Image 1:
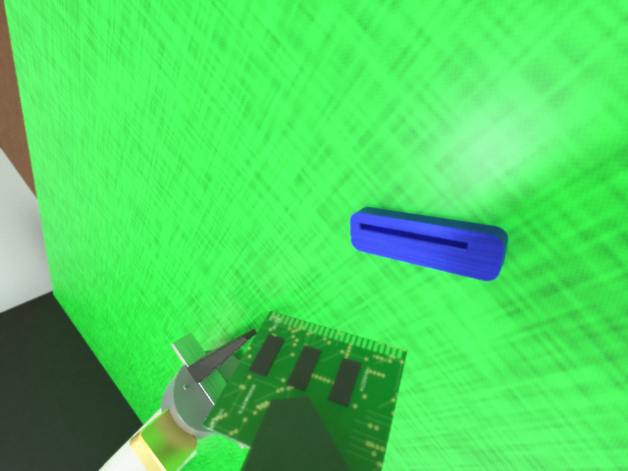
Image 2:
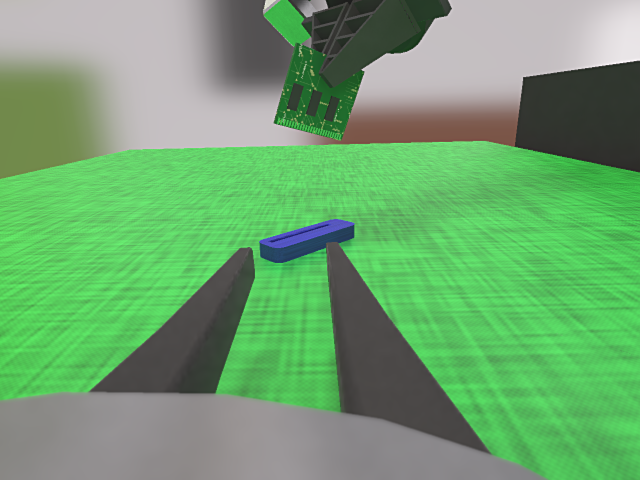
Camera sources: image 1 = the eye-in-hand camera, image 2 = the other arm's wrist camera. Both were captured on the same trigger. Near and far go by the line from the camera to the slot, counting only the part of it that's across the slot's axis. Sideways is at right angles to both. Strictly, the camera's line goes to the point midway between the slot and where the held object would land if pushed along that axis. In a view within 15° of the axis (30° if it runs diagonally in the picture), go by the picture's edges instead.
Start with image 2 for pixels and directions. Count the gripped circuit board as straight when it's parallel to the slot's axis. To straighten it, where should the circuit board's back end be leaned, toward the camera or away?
It should be leaned away from the camera.
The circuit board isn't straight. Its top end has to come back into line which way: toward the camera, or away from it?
away
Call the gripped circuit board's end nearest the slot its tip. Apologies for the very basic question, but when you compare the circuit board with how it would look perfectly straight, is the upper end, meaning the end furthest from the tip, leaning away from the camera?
No
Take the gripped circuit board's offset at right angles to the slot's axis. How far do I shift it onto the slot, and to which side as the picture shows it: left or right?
7 mm to the left
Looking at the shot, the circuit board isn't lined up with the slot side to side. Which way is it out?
Right
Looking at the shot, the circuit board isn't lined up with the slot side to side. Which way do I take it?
Left
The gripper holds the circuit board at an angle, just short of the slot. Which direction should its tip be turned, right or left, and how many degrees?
Right, 19 degrees
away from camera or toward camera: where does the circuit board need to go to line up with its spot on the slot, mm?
away from camera, 8 mm
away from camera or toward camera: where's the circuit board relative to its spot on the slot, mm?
toward camera, 8 mm
